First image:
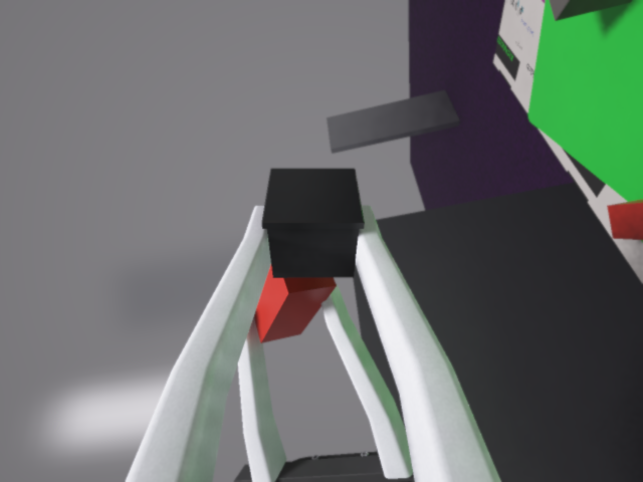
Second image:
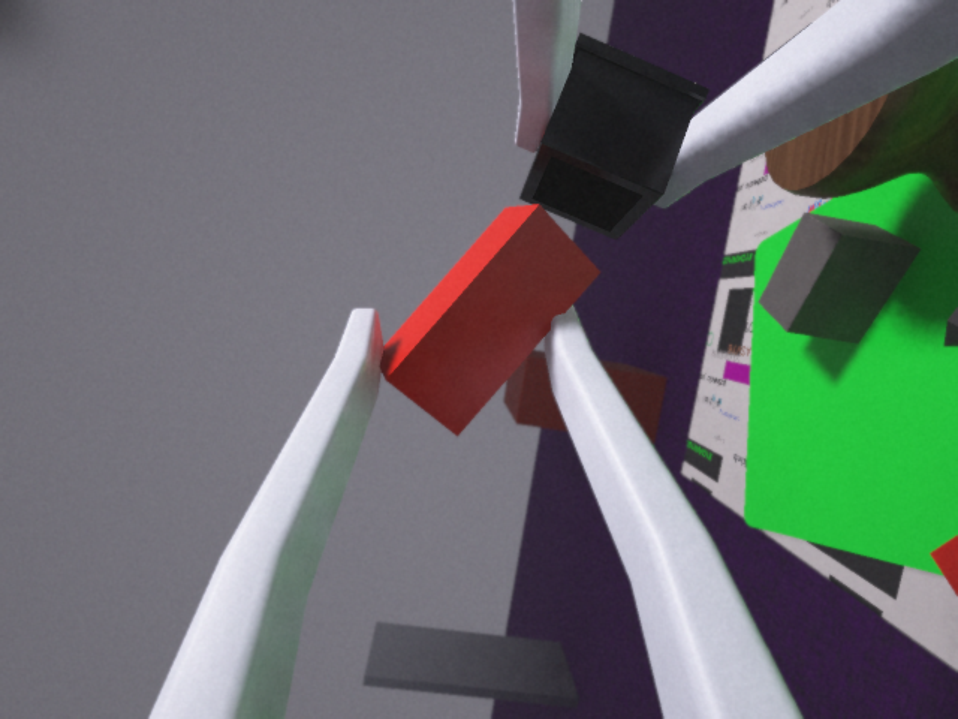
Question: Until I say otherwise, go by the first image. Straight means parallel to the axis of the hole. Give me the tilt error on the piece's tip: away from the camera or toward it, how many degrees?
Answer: Toward the camera, 9°
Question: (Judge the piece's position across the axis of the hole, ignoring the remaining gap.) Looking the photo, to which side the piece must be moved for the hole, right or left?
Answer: Right
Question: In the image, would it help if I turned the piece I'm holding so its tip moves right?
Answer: No
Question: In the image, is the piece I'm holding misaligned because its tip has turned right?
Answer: Yes
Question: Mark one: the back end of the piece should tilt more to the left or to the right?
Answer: right
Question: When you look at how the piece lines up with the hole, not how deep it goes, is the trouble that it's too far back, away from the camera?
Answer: Yes
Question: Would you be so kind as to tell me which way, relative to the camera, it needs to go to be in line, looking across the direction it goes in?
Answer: Toward the camera
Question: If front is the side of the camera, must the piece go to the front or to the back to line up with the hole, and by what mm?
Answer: To the front, 2.9 mm.
